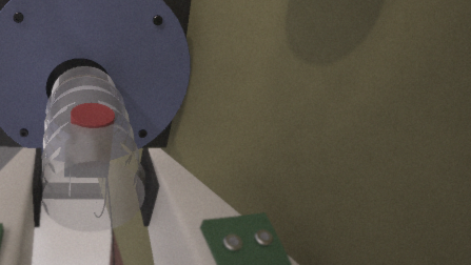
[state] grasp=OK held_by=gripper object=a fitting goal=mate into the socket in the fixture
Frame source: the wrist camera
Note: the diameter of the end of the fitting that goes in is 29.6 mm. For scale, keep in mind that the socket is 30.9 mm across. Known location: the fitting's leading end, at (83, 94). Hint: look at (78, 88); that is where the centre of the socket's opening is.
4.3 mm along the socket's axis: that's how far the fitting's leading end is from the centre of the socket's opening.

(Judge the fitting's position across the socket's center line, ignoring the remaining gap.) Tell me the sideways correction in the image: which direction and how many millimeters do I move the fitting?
Left, 2.0 mm

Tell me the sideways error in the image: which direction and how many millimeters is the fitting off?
Right, 2.0 mm
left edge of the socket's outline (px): (46, 91)
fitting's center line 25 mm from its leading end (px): (86, 124)
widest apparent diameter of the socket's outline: 66 px
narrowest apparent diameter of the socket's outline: 58 px
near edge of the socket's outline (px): (75, 58)
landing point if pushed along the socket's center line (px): (83, 90)
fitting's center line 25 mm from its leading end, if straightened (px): (87, 124)
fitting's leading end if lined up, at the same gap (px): (79, 93)
